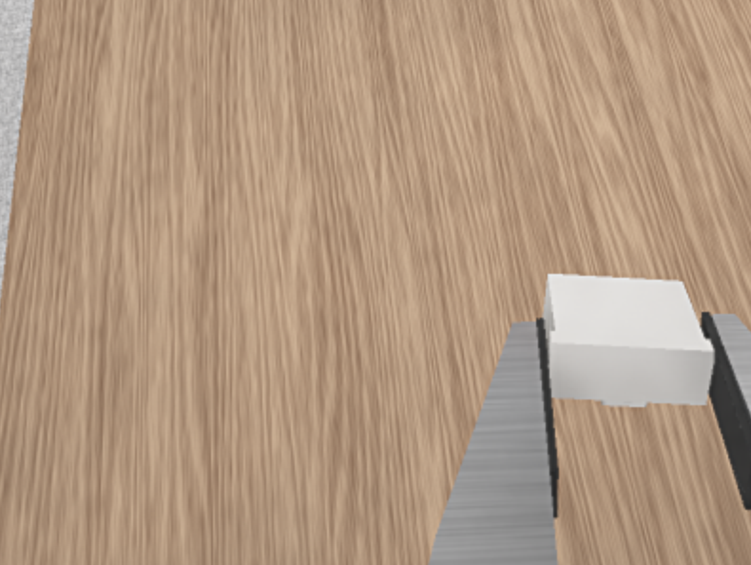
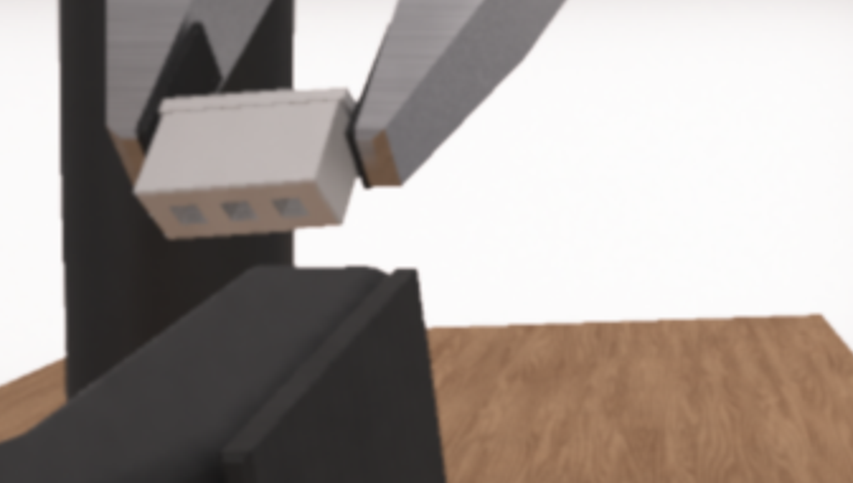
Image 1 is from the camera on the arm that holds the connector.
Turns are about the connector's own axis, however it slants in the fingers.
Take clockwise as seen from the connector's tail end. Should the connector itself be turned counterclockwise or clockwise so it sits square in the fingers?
counterclockwise

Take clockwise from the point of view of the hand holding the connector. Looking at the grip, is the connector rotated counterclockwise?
no

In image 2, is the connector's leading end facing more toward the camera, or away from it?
toward
